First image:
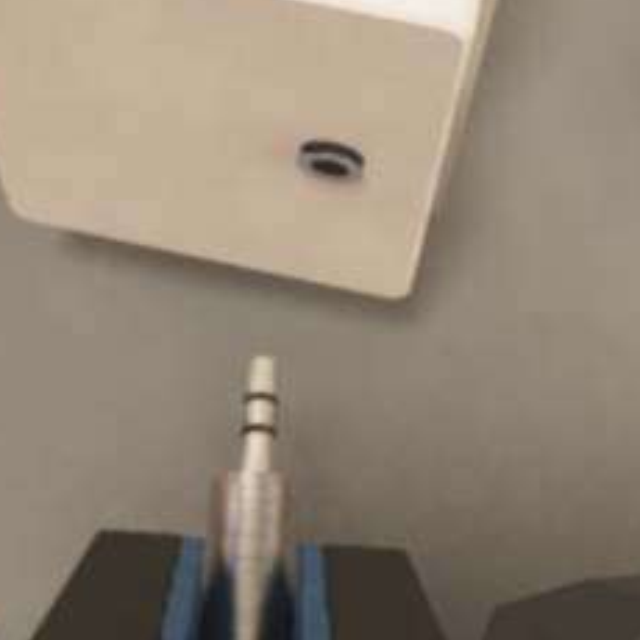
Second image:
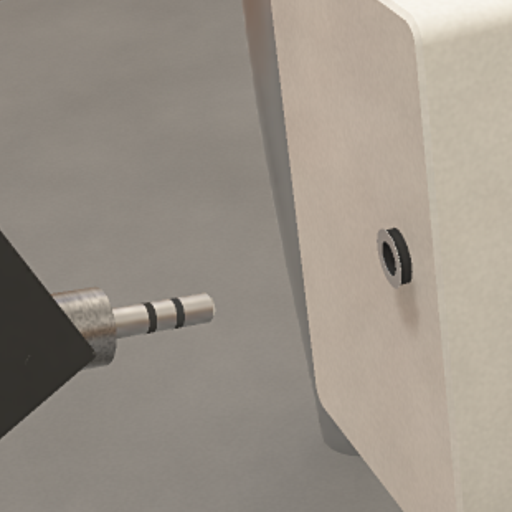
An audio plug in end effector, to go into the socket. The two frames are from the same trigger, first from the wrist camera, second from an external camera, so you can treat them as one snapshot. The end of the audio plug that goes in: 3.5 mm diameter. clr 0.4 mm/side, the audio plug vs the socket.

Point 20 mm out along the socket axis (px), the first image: (288, 344)
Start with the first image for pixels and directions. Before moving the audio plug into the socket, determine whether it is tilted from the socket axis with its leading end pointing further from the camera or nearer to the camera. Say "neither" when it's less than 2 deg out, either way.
Further
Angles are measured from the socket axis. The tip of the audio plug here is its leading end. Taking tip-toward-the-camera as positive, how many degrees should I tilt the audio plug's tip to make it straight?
11 degrees
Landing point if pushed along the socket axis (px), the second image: (383, 259)
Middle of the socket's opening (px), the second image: (389, 258)
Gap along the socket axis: 22 mm
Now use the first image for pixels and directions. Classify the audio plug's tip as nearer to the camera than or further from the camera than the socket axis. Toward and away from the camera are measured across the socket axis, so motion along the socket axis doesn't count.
Further
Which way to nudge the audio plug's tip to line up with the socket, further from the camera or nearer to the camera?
Nearer
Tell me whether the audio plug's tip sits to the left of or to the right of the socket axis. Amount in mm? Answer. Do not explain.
Left, 2 mm
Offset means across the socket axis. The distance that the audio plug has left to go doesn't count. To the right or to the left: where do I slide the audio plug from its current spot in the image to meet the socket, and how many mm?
To the right, 2 mm
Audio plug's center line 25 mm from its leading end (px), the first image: (248, 596)
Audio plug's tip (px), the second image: (210, 307)
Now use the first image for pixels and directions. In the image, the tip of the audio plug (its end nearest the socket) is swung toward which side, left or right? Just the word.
left
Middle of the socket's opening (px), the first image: (329, 167)
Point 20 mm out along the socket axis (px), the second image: (231, 301)
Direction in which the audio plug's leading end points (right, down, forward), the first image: [0.06, -0.85, 0.52]
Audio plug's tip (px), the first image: (263, 362)
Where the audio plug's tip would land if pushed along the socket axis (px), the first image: (309, 167)
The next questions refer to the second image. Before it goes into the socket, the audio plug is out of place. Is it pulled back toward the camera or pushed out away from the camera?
Pushed out
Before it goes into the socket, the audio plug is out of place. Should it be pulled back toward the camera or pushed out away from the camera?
Pulled back
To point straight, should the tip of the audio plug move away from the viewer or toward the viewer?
toward
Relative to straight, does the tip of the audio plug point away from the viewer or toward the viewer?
away
